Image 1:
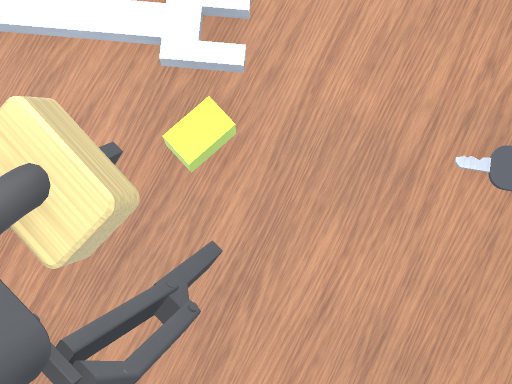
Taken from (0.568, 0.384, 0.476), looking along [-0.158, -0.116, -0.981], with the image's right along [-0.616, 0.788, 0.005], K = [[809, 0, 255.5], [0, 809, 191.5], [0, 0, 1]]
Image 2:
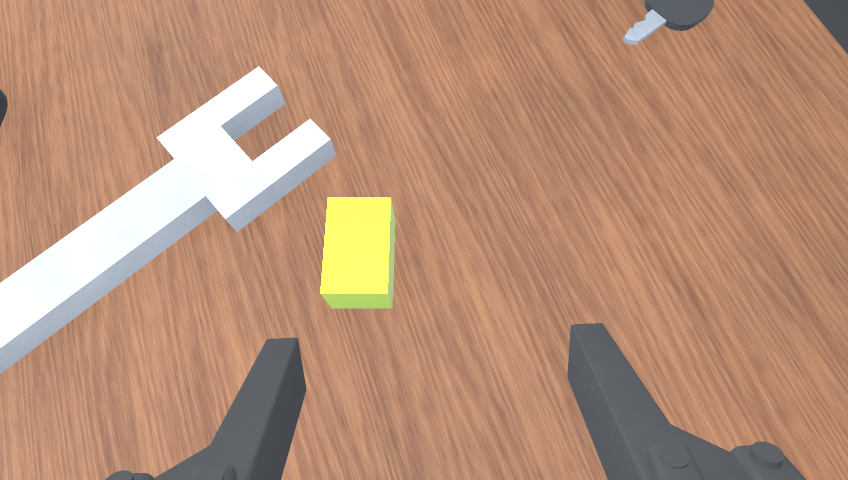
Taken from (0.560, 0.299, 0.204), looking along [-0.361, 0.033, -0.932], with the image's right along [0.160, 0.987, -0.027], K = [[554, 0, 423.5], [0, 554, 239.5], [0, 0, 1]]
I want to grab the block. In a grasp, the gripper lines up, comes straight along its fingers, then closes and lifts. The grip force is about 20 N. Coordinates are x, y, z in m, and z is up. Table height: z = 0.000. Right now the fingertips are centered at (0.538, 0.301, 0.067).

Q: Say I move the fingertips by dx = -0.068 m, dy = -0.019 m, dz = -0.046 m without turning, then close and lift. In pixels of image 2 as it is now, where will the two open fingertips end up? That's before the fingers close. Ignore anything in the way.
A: (266, 205) and (444, 196)

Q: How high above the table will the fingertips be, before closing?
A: 0.021 m

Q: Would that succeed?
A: Yes.
